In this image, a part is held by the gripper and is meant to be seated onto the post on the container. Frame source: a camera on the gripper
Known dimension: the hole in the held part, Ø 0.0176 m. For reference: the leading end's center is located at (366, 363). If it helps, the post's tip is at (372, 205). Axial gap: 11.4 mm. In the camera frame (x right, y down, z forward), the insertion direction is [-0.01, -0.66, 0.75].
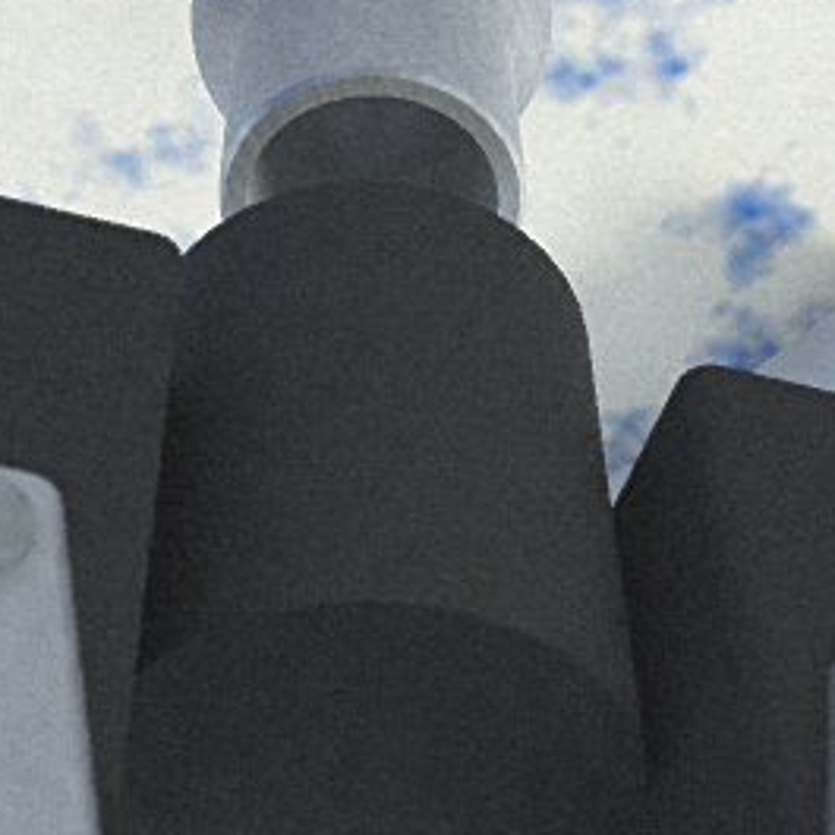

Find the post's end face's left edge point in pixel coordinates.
(218, 205)
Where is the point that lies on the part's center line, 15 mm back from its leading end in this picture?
(365, 580)
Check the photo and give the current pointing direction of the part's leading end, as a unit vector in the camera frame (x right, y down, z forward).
[-0.01, -0.66, 0.75]
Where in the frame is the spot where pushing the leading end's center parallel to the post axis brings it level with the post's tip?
(366, 229)
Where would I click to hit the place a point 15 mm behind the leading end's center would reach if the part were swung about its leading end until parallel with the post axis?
(365, 580)
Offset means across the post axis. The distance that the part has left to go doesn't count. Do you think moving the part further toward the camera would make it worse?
No
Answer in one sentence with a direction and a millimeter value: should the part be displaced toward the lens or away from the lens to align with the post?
It should be displaced 1.6 mm toward the lens.
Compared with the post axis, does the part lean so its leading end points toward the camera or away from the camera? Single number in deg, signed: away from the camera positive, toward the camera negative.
0
